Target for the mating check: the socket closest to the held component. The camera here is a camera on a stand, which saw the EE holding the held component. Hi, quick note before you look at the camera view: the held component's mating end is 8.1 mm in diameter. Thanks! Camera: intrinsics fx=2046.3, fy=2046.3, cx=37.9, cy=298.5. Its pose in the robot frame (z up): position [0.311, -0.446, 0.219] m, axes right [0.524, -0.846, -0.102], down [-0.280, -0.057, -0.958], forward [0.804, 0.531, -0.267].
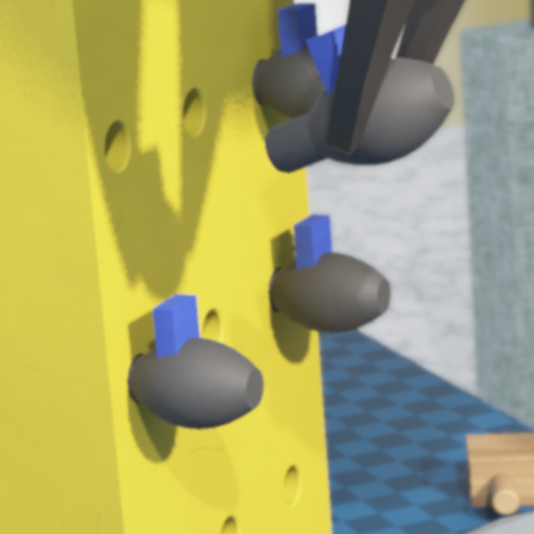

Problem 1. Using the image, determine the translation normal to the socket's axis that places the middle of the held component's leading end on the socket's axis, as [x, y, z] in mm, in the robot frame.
[5.2, 0.0, -0.8]
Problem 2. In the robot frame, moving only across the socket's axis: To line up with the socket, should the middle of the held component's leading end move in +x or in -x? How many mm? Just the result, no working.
+x, 5.2 mm
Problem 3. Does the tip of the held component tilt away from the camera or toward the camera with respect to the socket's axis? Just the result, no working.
Away
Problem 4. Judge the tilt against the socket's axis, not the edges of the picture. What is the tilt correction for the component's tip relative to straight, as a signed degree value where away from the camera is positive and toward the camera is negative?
-4°
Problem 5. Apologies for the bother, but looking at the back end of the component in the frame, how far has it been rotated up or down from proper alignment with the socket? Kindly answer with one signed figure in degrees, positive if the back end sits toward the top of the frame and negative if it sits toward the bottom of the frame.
+20°
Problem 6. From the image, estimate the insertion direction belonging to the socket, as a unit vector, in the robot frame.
[0.00, 1.00, 0.00]
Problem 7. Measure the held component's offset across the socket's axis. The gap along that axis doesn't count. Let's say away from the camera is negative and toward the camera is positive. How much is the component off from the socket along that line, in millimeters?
+5.2 mm
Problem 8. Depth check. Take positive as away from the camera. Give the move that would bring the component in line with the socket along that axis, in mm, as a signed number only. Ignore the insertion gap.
+5.2
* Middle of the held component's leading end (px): (276, 152)
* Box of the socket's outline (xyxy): [105, 122, 129, 170]
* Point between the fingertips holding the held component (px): (365, 136)
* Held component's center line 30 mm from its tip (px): (437, 89)
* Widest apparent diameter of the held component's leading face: 42 px
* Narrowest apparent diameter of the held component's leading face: 20 px
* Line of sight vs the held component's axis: 62°
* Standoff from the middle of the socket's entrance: 33.0 mm
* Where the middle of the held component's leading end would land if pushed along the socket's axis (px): (102, 148)
